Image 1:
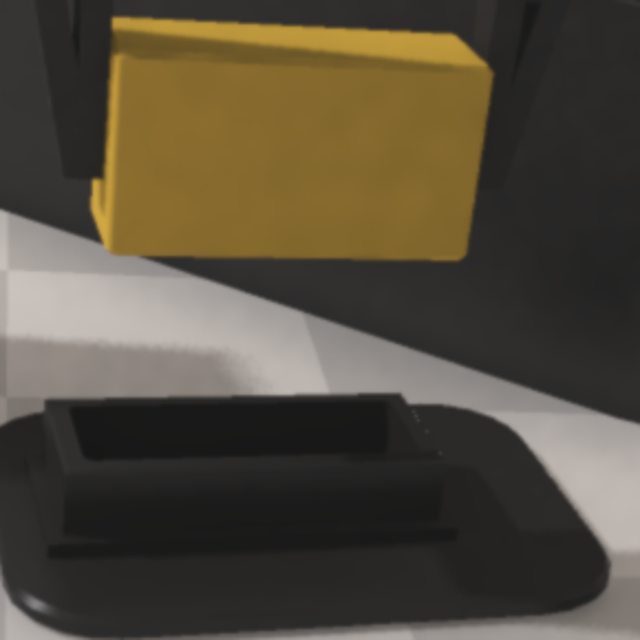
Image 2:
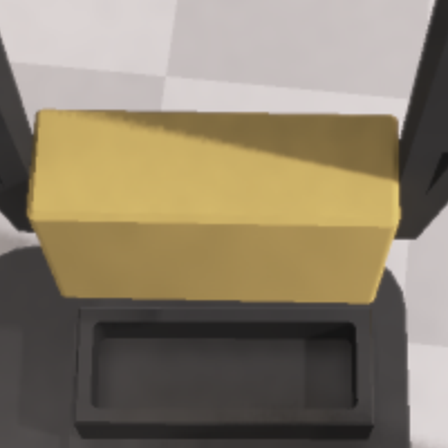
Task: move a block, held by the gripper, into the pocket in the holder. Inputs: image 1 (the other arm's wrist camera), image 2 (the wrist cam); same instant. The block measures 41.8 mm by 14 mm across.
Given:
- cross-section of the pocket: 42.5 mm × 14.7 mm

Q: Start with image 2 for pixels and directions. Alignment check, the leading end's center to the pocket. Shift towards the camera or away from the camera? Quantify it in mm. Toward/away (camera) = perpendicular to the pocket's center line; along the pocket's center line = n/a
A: Towards, 5.8 mm

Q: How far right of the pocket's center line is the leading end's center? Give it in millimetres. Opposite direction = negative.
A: -0.1

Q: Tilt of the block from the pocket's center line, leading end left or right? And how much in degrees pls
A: 0.0°

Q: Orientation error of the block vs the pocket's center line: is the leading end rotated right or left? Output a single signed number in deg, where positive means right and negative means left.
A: 0.0

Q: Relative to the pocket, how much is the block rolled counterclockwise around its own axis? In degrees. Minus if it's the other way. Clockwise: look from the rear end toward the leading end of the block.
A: -1.2
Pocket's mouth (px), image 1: (245, 429)
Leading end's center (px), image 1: (278, 237)
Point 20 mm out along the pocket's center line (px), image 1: (258, 280)
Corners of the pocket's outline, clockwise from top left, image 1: (67, 406), (389, 400), (422, 451), (84, 461)
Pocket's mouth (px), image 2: (224, 364)
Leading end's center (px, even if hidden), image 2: (218, 253)
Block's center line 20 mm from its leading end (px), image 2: (214, 176)
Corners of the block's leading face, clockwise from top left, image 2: (72, 208), (368, 214), (368, 300), (66, 294)
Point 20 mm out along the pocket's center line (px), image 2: (221, 316)
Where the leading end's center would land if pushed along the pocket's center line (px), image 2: (221, 330)
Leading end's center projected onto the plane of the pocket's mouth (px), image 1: (258, 450)

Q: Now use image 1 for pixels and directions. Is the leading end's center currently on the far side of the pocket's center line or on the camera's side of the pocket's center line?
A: Camera's side

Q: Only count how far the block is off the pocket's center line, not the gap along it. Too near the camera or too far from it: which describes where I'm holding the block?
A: Too near the camera.
